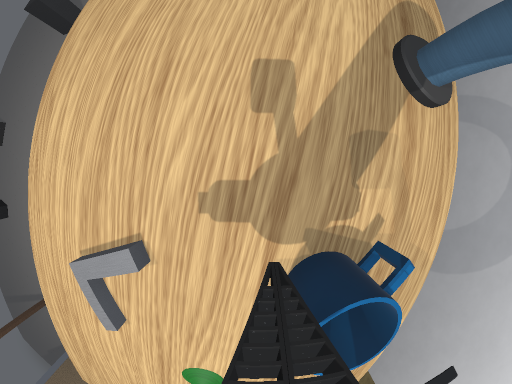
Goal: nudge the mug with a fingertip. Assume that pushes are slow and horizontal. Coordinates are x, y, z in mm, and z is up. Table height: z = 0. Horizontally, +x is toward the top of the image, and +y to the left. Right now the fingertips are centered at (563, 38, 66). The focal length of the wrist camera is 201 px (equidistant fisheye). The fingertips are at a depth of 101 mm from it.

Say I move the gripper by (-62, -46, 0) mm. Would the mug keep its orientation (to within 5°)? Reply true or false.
false

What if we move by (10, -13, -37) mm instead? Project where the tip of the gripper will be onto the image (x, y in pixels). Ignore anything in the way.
(287, 230)

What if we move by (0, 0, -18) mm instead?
(270, 254)

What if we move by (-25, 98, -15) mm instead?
(134, 279)

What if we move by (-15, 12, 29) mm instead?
(250, 325)
